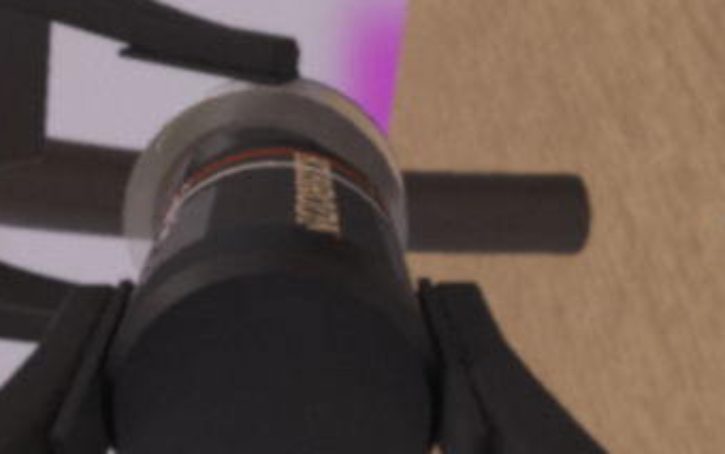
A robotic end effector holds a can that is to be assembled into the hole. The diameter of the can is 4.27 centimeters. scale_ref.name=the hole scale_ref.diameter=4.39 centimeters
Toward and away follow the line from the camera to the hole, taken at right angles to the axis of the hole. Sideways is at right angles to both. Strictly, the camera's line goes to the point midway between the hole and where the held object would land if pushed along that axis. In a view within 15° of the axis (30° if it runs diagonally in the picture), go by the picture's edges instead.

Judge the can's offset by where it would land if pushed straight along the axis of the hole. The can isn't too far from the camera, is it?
No, it isn't.
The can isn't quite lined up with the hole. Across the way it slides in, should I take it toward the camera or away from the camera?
away
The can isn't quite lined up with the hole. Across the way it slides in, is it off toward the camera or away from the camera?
toward
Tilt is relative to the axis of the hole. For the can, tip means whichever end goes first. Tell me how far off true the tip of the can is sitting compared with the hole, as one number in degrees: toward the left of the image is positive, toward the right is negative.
7°
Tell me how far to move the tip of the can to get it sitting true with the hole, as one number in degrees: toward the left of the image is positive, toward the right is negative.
-7°
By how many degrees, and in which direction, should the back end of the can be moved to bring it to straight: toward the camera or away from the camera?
2°, toward the camera
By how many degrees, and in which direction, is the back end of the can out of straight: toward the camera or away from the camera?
2°, away from the camera
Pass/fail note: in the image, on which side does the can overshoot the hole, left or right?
Right
